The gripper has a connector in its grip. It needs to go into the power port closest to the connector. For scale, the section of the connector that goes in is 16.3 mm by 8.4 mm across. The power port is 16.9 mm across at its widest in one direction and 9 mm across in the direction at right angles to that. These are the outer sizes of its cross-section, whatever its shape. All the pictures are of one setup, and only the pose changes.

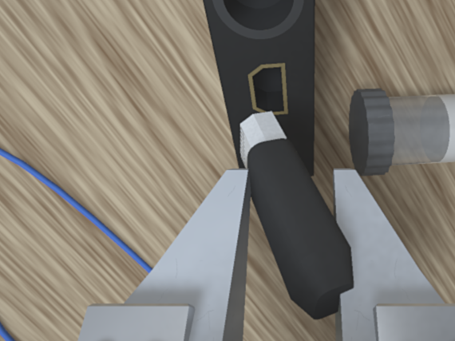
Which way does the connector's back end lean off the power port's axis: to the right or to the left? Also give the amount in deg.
16° right

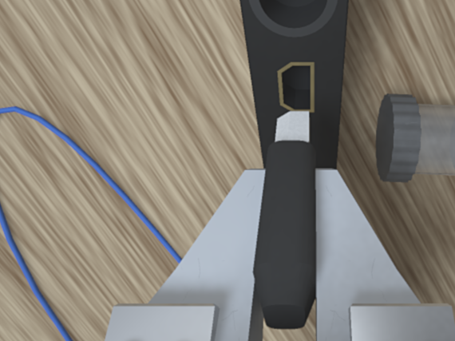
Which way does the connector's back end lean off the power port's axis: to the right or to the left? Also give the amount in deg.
0°

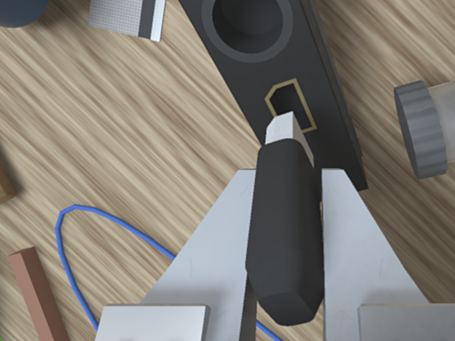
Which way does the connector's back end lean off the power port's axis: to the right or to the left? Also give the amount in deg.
0°
